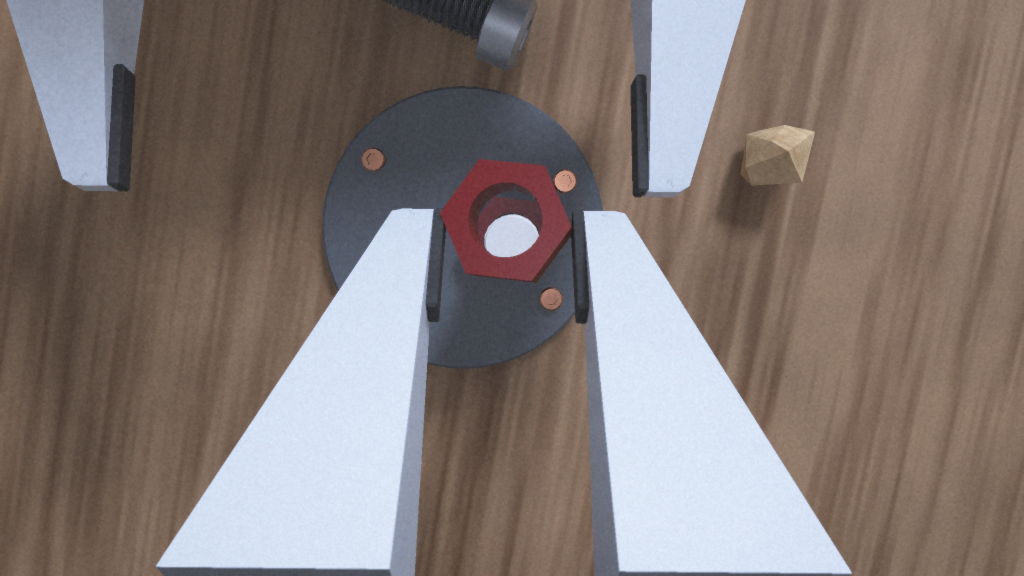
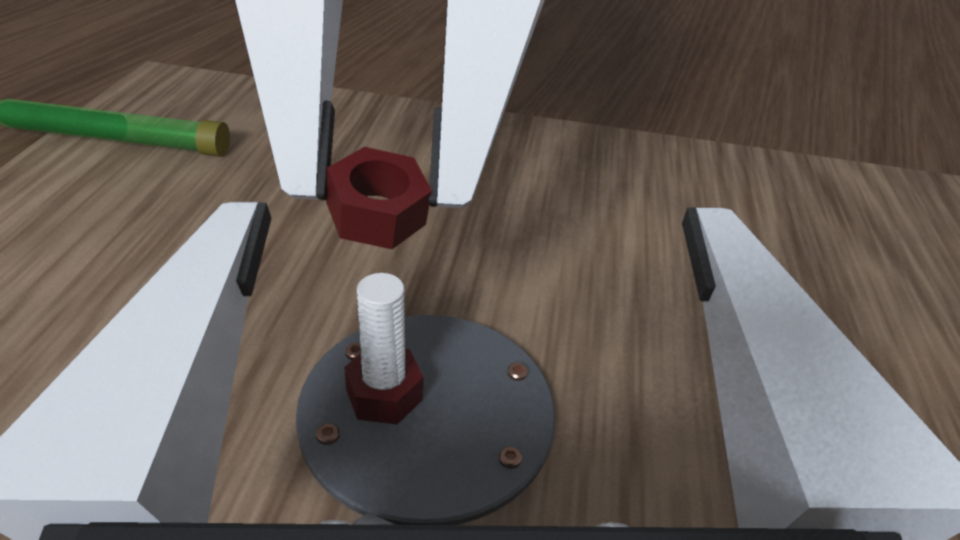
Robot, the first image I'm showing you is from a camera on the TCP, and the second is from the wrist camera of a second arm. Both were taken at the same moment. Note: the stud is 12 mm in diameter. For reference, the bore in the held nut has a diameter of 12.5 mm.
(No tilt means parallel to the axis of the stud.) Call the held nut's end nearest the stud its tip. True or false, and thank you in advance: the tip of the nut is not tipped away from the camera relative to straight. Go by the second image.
False
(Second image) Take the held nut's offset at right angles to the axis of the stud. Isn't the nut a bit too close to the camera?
Yes
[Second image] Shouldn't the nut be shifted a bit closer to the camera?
No
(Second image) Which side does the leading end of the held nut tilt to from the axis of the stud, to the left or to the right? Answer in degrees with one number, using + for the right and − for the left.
-6
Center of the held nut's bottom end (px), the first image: (512, 225)
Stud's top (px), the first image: (512, 243)
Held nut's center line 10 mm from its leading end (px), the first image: (505, 219)
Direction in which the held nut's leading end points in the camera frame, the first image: [0.11, 0.02, 0.99]
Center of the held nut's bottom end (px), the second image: (376, 215)
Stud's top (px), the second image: (380, 287)
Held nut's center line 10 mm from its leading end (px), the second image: (379, 180)
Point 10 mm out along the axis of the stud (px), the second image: (379, 256)
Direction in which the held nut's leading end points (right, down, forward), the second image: [-0.18, 0.67, 0.72]
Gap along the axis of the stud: 25 mm
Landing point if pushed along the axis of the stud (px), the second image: (379, 298)
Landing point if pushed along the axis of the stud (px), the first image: (511, 223)
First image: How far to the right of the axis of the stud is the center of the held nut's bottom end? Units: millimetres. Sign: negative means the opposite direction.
0
